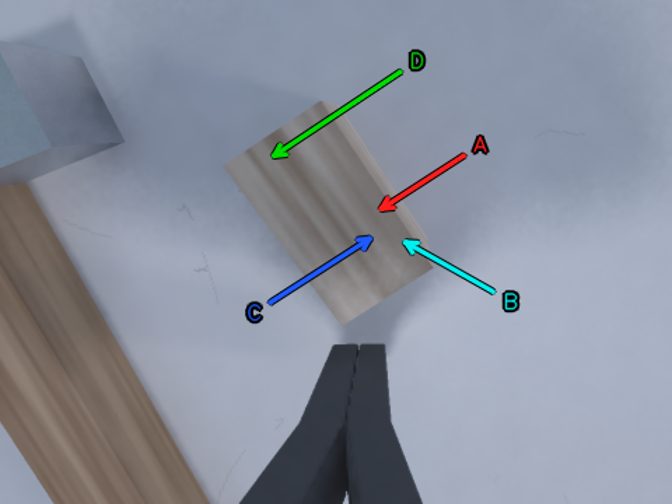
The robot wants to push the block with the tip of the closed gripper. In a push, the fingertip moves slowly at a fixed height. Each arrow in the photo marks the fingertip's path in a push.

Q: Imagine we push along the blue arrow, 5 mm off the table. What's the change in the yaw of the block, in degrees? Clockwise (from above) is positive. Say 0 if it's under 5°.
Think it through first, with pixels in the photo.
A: The push goes from (270, 302) to (370, 238).
In the photo, it goes mostly right.
The center of mass is at (340, 206). Projected to the push's height, it's at (344, 200).
The push's line passes below the center of mass.
Pushing right, below the center of mass, turns it counterclockwise.
Answer: -46
